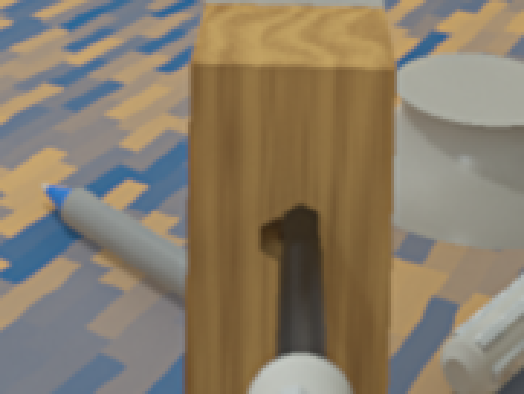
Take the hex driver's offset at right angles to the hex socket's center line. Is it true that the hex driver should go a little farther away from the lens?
Yes
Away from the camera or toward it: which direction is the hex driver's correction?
Away from the camera.
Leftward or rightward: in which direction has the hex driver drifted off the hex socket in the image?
Rightward
